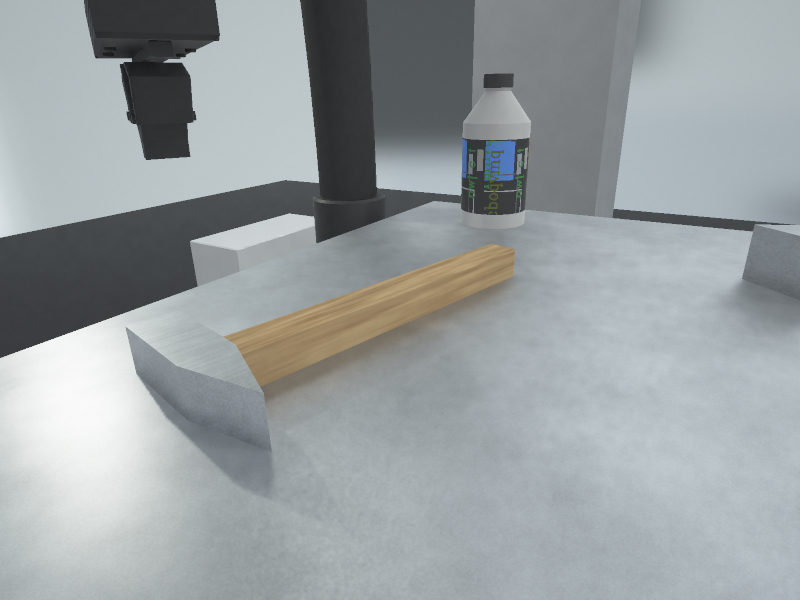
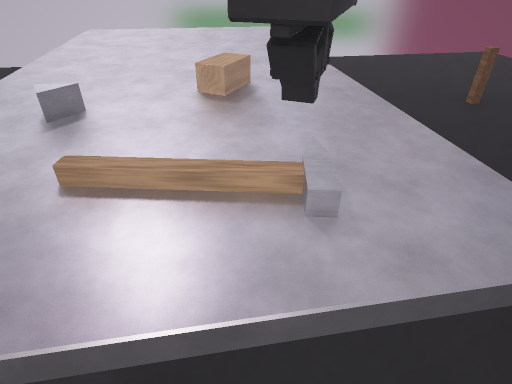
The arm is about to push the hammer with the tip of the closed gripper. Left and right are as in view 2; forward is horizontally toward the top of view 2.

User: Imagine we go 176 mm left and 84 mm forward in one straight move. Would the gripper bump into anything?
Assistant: No.
